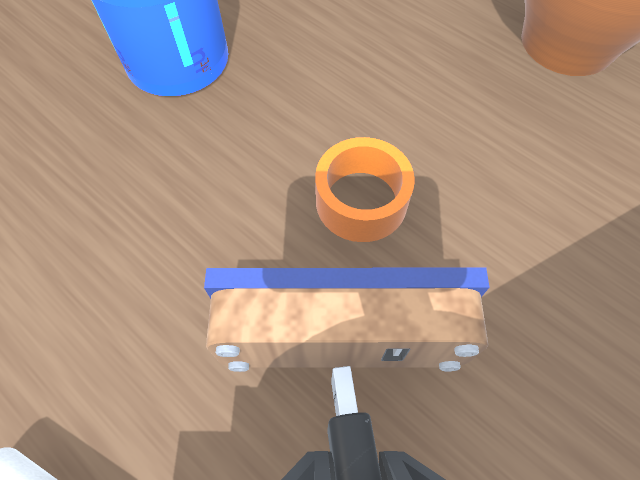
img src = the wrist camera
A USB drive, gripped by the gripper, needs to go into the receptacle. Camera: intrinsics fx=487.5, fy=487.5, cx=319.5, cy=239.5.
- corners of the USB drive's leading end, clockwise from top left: (332, 367), (350, 365), (347, 379), (331, 381)
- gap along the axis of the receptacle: 3.5 mm
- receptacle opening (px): (395, 354)
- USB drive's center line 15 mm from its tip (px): (349, 434)
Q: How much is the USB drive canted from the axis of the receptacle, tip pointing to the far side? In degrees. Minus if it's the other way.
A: 4
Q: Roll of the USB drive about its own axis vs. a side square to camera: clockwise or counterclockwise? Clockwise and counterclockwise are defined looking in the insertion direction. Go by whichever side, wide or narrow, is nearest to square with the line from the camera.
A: clockwise
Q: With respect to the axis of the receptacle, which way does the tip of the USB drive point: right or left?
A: left
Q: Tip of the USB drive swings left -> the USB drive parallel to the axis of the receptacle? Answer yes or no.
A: no
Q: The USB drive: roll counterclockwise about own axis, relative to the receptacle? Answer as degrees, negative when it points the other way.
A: -1
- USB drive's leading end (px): (340, 373)
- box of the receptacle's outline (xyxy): [381, 348, 409, 360]
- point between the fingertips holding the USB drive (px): (355, 477)
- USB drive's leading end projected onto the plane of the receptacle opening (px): (340, 360)
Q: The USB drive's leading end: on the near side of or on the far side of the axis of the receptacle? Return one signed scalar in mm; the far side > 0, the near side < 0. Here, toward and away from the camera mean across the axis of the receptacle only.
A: 4.4
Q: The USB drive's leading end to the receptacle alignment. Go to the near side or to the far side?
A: near side
